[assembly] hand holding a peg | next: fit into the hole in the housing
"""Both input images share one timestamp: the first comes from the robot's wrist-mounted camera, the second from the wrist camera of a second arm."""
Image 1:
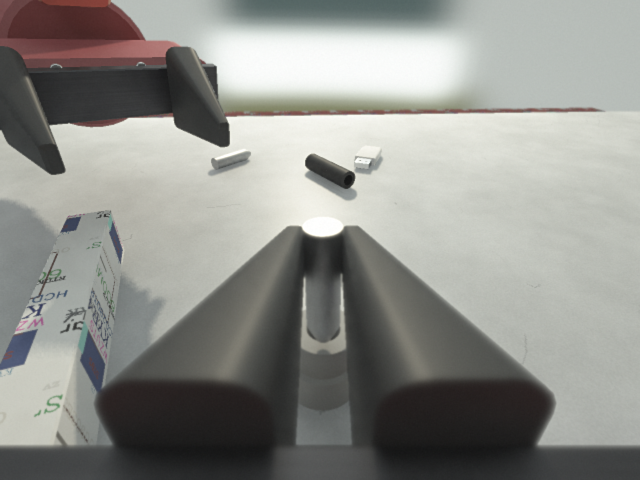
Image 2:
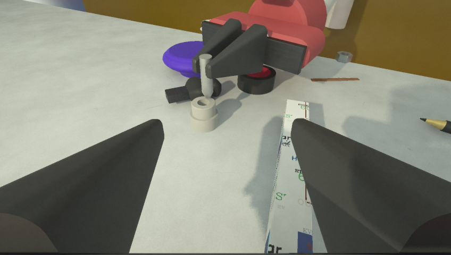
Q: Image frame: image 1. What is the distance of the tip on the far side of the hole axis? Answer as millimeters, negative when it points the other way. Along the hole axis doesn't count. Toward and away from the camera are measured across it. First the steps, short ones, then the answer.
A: Image 1: tip at (323, 337), hole at (323, 328)
Image 2: tip at (207, 97), hole at (203, 102)
Let g be the gap along the axis, d the offset away from image 1's camera, and s the offset to the right in image 1
s ≈ 0.1 mm
In image 1 it looks -2.5 mm out along the axis: 0.69 g + 0.73 d = -2.5
In image 2 it looks 4.1 mm out along the axis: 0.85 g - 0.37 d + 0.38 s = 4.1
Solving: g = 2.3 mm, d = -5.6 mm
Answer: -5.6

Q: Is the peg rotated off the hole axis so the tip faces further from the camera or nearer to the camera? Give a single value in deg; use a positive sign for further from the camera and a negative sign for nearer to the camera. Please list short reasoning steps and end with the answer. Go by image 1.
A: If it were straight, the peg would be seen about 42° from end-on
It's seen about 45° from end-on
Its tail end leans 45 - 42 = 3° further from the camera, so its tip points nearer to the camera
Answer: -3
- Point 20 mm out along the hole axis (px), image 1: (325, 276)
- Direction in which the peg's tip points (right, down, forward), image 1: [0.01, 0.87, 0.49]
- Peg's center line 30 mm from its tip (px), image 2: (205, 63)
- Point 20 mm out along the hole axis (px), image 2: (202, 80)
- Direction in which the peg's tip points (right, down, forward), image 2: [0.00, 0.74, 0.67]
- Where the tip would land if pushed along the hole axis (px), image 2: (208, 99)
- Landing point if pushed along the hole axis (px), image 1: (323, 343)
